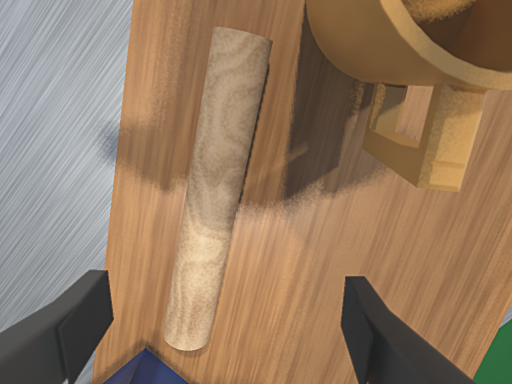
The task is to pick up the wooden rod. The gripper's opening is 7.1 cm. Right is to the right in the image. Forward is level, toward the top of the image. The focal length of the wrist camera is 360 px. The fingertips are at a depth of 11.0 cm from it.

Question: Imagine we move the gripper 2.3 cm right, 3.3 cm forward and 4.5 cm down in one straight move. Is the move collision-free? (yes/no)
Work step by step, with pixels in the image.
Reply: Path of the gripper's tip: (226, 298) to (293, 160)
Height above the table: 8.1 cm to 3.6 cm
After 4.6 cm, a finger hits the mug at (456, 191).
Answer: no
